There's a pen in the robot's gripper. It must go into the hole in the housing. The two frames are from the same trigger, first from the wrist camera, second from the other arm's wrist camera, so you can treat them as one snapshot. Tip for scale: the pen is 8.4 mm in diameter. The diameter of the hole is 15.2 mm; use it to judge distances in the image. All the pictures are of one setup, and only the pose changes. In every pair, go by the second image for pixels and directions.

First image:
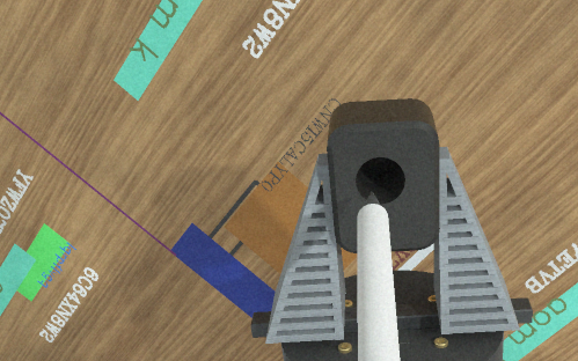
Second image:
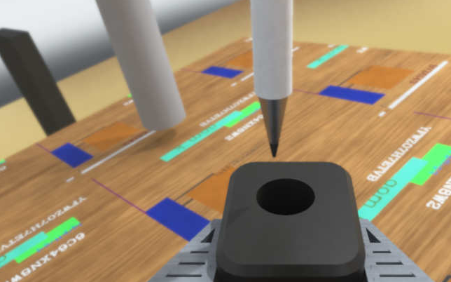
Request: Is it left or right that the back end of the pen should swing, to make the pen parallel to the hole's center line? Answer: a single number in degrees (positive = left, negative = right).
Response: 0
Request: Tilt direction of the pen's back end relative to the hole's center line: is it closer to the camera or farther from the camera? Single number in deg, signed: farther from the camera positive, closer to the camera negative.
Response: 0
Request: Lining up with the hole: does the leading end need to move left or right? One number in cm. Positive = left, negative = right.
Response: -0.3
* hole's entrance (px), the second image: [285, 195]

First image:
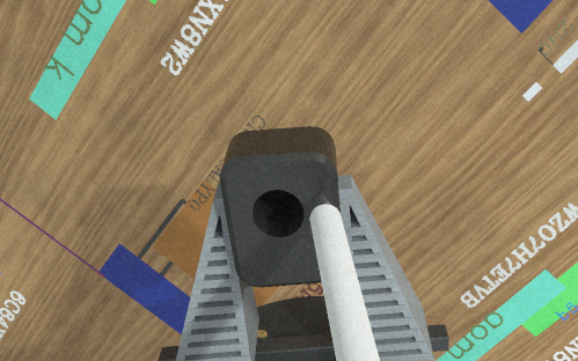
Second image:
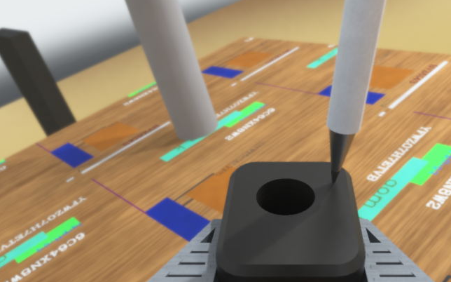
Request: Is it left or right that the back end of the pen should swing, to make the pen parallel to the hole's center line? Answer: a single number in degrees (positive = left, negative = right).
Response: 5
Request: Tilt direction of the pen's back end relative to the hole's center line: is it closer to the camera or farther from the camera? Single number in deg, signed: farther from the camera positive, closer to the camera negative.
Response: 0
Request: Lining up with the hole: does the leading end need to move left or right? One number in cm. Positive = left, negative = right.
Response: 1.2
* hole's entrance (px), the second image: [285, 195]

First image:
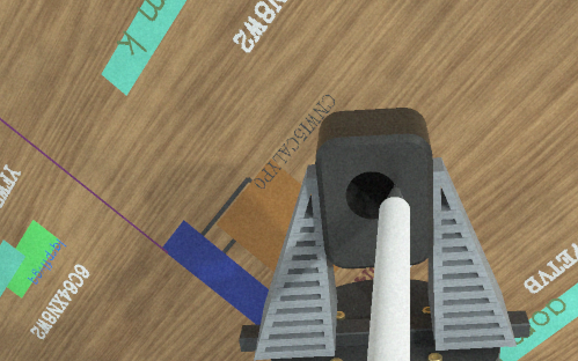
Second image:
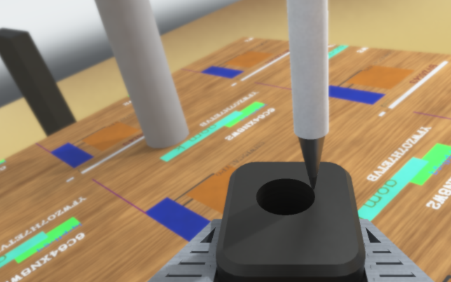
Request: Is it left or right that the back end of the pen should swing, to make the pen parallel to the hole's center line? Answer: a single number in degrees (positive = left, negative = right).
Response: -3
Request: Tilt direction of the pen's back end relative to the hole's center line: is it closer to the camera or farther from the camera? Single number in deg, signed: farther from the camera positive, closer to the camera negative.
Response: 0
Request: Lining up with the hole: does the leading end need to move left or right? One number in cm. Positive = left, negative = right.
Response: 0.7
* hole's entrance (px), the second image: [285, 195]

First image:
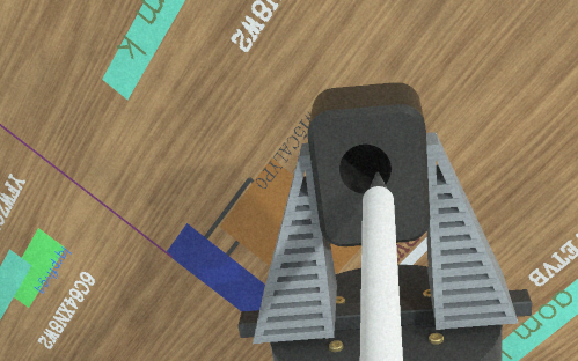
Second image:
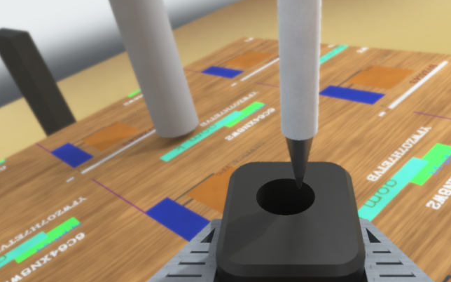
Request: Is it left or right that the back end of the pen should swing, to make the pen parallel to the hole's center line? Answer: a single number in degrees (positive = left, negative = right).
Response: -1
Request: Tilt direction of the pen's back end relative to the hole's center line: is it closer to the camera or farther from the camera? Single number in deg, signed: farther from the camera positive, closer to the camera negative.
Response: -3
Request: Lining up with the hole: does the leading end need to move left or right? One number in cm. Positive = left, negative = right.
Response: 0.4
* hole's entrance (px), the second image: [285, 195]
